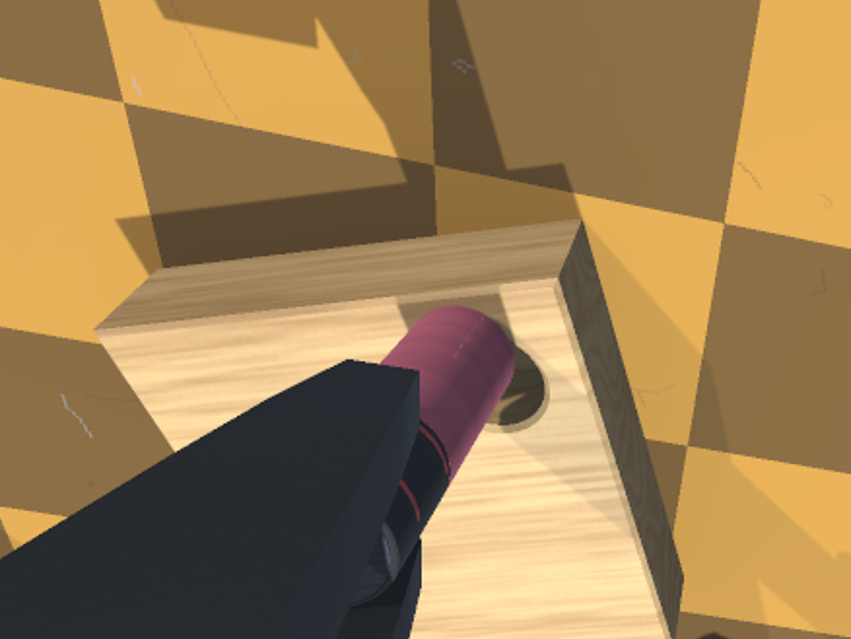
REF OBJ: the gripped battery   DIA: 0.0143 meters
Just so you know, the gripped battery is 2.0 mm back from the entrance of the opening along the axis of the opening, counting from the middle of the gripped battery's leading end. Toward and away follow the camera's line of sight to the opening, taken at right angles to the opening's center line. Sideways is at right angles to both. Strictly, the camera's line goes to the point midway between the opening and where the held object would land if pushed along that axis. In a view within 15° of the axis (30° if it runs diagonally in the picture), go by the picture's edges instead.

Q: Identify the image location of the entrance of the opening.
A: (490, 385)

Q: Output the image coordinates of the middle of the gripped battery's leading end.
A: (463, 354)

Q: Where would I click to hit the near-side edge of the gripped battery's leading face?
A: (483, 312)

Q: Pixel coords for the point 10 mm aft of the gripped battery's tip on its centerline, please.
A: (442, 383)

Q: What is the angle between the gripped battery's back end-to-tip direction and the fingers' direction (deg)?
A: 0

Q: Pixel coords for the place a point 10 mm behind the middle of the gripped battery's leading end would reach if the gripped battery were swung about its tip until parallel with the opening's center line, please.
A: (442, 395)

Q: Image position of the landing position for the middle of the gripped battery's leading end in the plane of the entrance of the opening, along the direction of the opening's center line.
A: (466, 346)

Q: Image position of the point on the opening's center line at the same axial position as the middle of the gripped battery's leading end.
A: (486, 393)

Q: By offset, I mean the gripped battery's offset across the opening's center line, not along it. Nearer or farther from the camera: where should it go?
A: farther

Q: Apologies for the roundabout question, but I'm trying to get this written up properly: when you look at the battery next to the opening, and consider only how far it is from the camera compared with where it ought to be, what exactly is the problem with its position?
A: It's too close to the camera

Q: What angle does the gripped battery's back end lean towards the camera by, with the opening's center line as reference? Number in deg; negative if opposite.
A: 10

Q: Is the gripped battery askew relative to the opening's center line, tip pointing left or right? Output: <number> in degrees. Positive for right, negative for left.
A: 4

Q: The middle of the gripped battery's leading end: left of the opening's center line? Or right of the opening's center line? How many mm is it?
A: 5.0 mm left

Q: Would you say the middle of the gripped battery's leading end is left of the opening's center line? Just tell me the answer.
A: Yes
